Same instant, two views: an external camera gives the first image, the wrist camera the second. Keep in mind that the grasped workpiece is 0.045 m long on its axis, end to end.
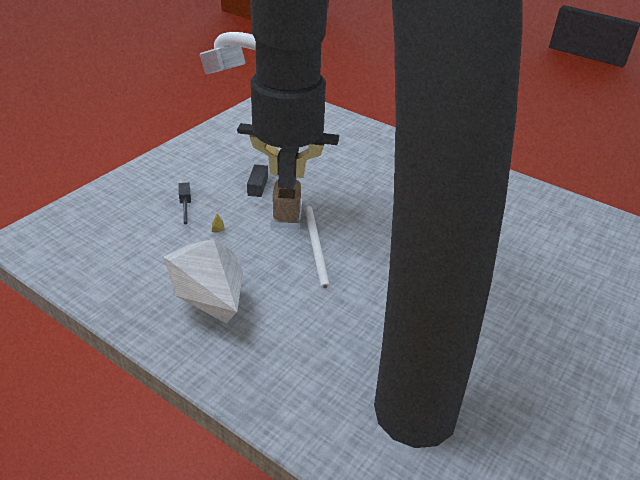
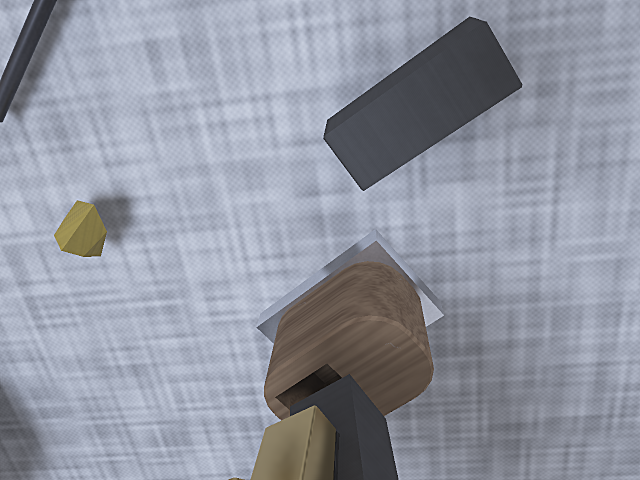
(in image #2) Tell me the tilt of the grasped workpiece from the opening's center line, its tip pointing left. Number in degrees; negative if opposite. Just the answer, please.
+5.8
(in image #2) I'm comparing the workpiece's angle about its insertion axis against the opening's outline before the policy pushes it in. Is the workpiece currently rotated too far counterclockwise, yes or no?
No.
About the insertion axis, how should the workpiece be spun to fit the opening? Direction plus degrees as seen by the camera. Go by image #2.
CCW 7.7°
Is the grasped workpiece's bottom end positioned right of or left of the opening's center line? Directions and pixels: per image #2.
Right
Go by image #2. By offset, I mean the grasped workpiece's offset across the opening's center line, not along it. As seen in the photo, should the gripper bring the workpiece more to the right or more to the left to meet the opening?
It should bring it more to the left.
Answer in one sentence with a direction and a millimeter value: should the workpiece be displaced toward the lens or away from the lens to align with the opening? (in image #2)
It should be displaced 4.2 mm away from the lens.
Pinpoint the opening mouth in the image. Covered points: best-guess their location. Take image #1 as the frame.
[286, 193]
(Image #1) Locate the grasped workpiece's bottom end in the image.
[287, 185]
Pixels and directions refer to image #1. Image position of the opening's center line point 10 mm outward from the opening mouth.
[286, 186]
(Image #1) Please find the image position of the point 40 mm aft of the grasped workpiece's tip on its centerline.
[289, 152]
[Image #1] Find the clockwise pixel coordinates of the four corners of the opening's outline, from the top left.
[279, 188], [295, 189], [294, 198], [277, 198]
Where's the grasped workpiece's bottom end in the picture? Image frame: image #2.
[338, 411]
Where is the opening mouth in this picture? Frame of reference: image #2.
[323, 401]
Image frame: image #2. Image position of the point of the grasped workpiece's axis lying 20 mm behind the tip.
[344, 477]
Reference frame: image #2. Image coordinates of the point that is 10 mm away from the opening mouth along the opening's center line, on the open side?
[321, 430]
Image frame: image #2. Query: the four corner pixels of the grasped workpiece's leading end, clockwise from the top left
[292, 405], [348, 374], [383, 417], [328, 445]
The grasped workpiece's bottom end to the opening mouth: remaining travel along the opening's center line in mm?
7.4 mm
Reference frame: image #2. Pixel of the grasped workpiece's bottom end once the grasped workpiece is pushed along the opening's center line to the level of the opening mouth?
[339, 390]
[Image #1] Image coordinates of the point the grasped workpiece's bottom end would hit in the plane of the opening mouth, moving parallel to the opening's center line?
[287, 190]
